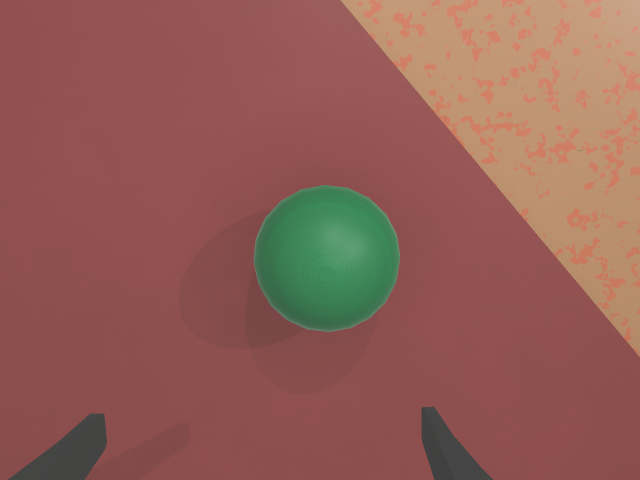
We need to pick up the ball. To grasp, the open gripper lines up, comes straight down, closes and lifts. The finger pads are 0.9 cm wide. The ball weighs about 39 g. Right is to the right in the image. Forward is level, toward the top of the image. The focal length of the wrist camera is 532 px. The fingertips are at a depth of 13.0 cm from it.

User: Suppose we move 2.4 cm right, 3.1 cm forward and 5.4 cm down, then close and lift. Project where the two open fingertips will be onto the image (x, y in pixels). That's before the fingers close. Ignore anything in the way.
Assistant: [234, 258] and [464, 254]

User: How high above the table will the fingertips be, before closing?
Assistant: 2.9 cm

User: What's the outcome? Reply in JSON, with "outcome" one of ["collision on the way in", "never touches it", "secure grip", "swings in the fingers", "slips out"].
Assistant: {"outcome": "secure grip"}

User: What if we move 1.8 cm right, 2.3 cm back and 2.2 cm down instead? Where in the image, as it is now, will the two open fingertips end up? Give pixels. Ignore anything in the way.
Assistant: [202, 464] and [466, 459]

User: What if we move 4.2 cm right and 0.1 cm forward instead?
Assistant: [275, 426] and [592, 420]

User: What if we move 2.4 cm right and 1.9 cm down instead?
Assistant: [219, 393] and [496, 388]

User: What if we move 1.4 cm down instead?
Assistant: [126, 401] and [411, 395]

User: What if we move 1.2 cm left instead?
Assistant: [56, 428] and [371, 422]

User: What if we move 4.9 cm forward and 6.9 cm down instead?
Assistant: [173, 200] and [389, 196]

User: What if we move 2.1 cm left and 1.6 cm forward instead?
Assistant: [14, 365] and [336, 359]
